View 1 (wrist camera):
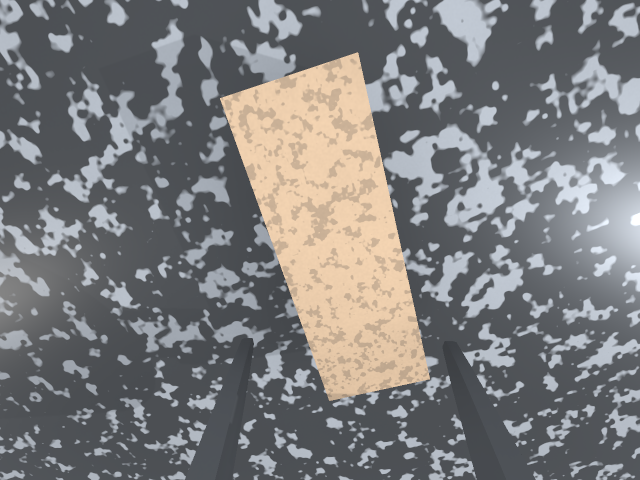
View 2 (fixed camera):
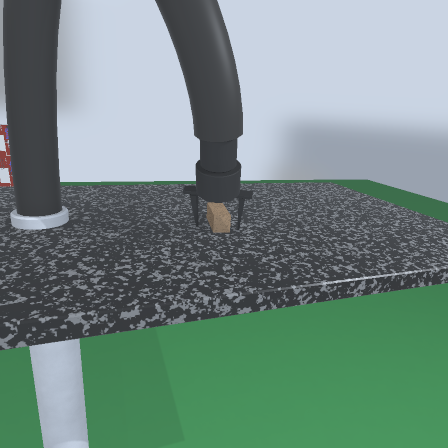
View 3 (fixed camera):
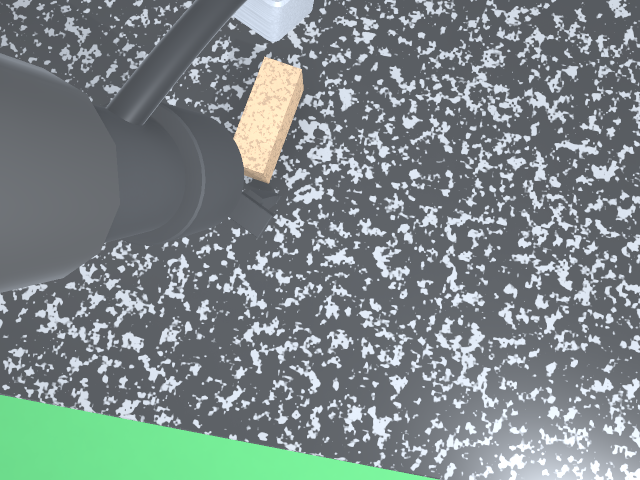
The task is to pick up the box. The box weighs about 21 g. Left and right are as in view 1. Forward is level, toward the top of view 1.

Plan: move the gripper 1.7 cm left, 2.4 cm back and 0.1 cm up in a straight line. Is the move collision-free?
Yes.
